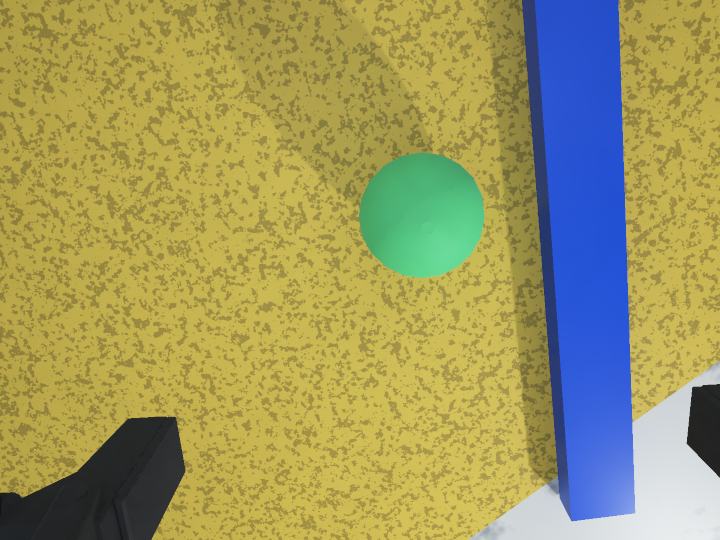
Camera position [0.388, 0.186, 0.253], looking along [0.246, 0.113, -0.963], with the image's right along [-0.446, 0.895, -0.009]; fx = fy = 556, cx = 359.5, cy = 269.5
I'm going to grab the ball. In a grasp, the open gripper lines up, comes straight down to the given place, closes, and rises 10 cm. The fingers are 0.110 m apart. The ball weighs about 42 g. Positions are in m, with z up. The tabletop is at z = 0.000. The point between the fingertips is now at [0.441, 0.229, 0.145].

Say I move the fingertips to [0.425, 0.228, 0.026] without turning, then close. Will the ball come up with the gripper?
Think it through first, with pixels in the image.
Open fingertips: [284, 251] and [548, 234]
Their height above the table: 0.026 m
Way in: clear.
The fingers overlap it by 0.024 m from their tips.
Width at the pads: 0.049 m
Once gripped, the pads press on it about 15° from head-on.
Weight: about 42 g
Center of mass: [421, 215], 0.011 m horizontally from the middle of where it's gripped
The pads can hold that.
Answer: Yes.
